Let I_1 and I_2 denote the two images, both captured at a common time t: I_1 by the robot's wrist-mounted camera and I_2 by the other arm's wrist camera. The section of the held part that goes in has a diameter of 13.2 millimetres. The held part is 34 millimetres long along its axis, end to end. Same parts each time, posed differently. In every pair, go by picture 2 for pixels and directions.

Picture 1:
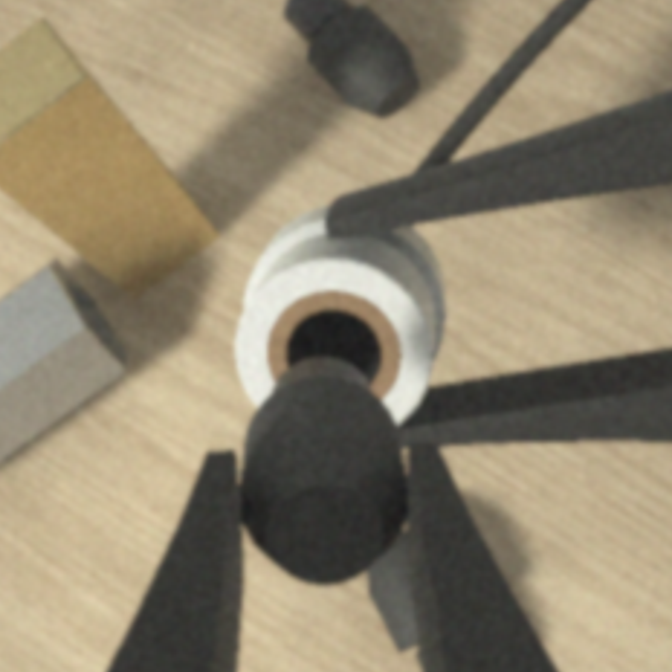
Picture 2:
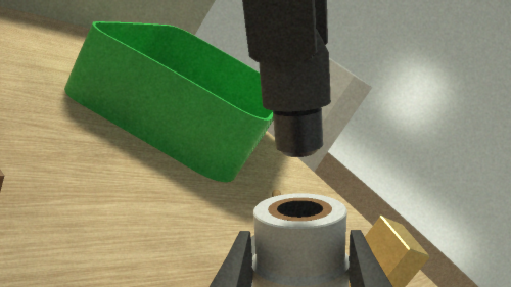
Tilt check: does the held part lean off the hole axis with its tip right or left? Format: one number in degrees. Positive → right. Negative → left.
3
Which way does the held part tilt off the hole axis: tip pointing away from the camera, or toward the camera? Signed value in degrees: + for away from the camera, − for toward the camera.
6
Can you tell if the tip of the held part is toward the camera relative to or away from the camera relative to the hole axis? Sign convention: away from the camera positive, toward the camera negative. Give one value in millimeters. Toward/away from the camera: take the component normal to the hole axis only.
0
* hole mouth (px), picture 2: x=300, y=208

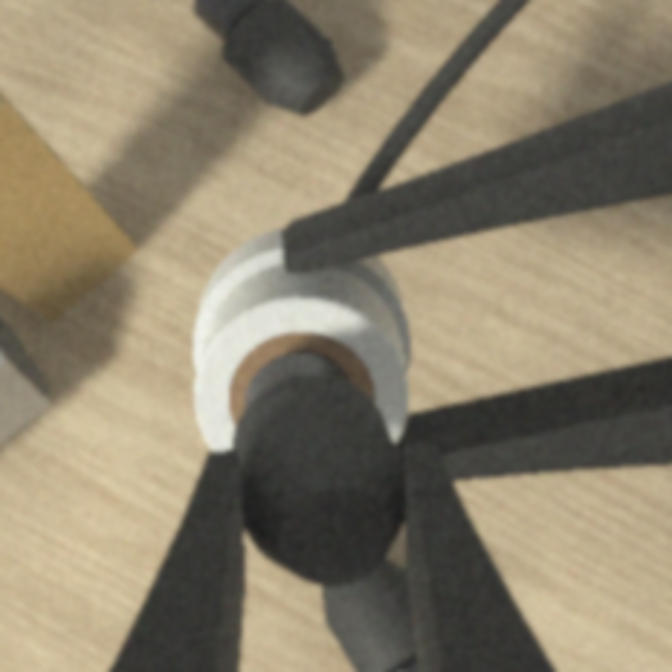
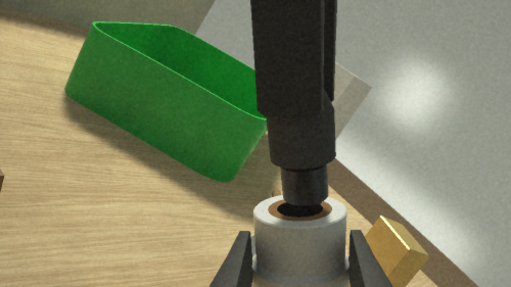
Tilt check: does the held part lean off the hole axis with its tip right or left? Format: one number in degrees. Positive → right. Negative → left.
3
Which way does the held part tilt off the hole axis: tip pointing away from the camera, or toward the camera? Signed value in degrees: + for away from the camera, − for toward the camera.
7
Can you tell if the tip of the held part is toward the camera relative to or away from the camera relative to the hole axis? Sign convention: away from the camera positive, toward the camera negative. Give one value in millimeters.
0
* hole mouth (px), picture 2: x=300, y=208

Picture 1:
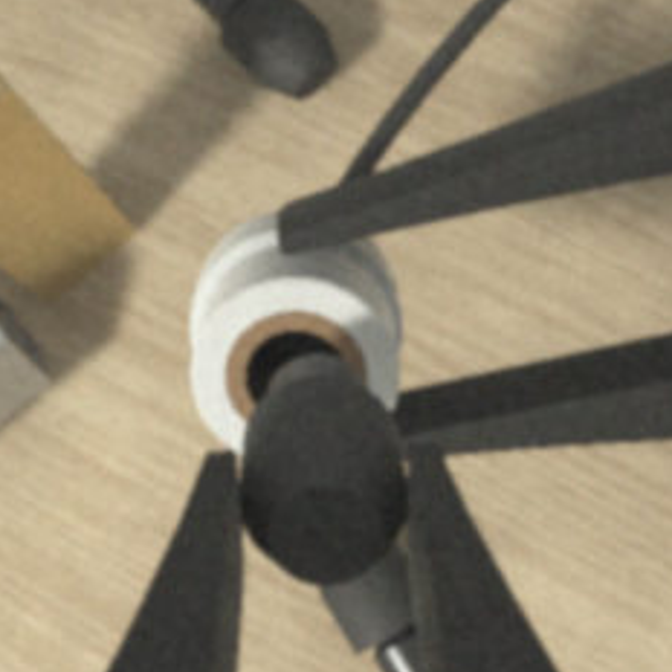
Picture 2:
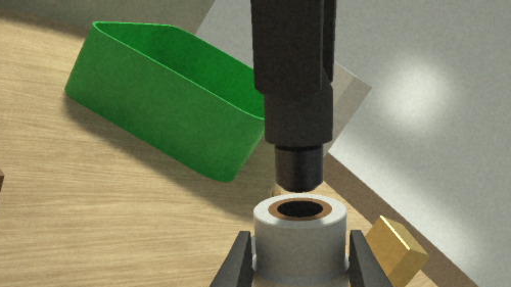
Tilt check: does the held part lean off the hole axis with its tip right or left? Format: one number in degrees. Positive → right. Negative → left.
0
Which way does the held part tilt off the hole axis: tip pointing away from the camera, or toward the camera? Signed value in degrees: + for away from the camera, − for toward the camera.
1
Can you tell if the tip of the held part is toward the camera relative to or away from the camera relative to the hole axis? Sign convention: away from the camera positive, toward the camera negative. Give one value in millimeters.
-3
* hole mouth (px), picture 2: x=300, y=208

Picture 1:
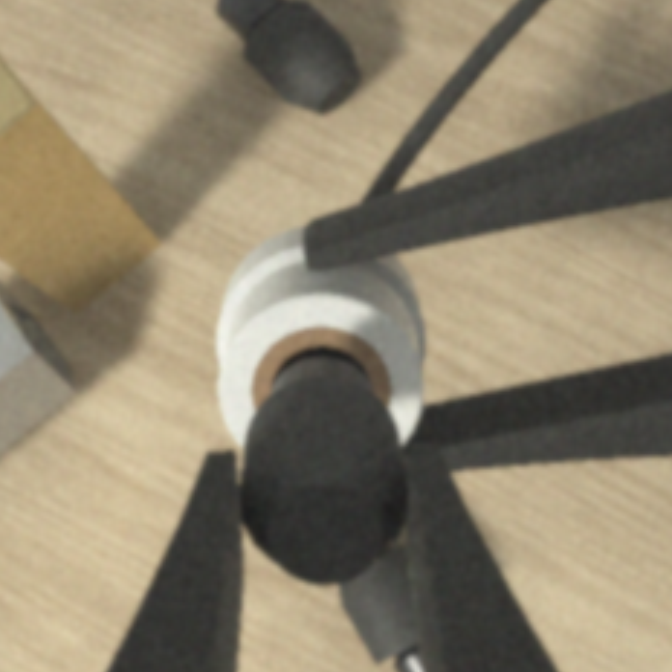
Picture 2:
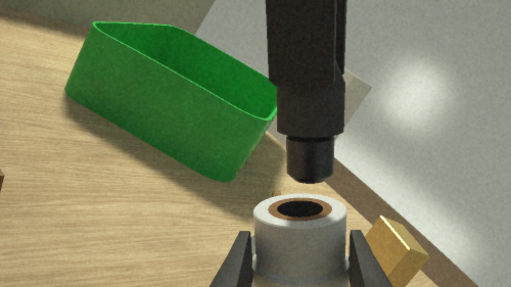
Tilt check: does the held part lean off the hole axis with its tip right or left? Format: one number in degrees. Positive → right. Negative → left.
0
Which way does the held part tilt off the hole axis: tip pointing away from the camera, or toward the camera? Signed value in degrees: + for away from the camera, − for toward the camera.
1
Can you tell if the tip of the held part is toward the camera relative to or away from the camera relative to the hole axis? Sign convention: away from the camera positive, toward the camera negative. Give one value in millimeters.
-1
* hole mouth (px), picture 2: x=300, y=208

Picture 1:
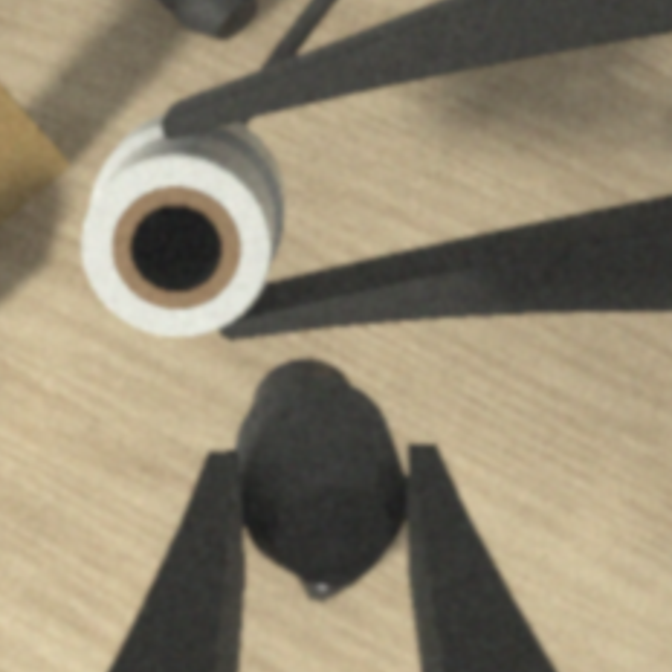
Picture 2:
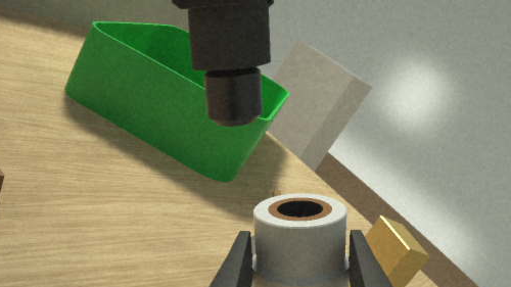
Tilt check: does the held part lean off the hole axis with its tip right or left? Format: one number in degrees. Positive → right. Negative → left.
2
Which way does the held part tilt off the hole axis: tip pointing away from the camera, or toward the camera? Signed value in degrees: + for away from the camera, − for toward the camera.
5
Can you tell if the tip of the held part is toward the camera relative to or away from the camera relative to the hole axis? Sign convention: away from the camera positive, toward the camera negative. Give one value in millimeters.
-14
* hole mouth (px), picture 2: x=300, y=208

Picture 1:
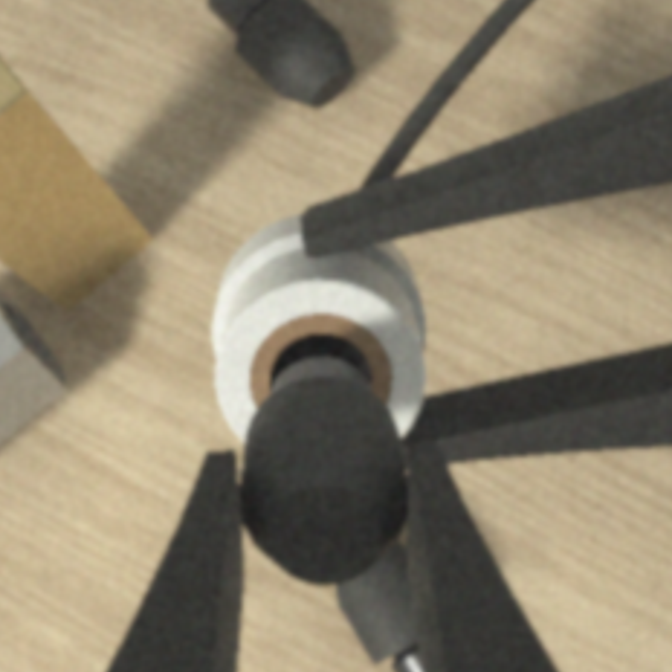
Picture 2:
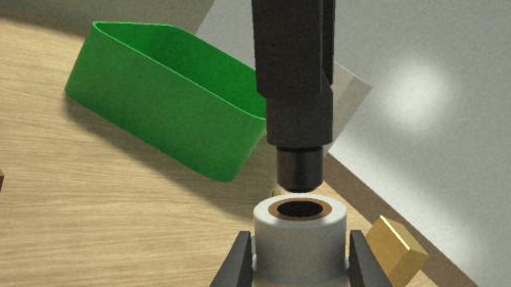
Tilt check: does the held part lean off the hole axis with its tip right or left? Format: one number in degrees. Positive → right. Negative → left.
0
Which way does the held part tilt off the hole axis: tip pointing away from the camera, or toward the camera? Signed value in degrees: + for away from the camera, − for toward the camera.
0
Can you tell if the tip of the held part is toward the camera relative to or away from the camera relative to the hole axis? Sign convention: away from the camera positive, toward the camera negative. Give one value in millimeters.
0
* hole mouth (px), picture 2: x=300, y=208
